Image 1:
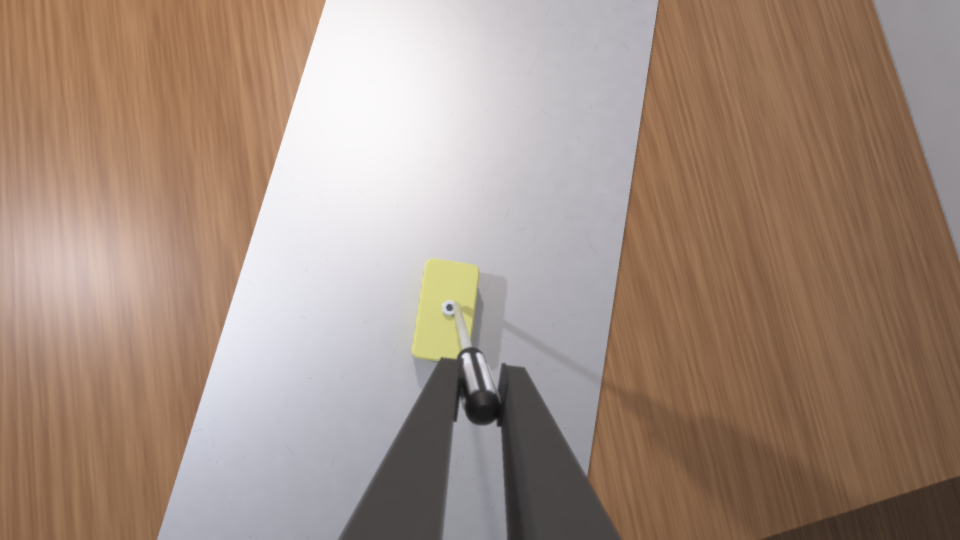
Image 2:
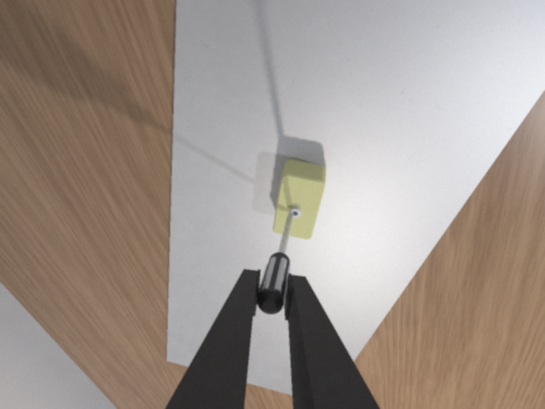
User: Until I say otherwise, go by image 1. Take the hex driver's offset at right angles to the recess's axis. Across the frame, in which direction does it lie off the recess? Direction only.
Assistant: right
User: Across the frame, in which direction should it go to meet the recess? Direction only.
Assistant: left
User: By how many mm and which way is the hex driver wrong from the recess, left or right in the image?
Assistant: 3.6 mm right
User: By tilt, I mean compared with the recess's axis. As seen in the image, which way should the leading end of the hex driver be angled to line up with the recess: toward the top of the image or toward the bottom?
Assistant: bottom
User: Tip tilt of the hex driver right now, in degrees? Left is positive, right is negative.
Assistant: -2°
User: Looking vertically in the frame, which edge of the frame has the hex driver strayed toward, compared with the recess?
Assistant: The top edge
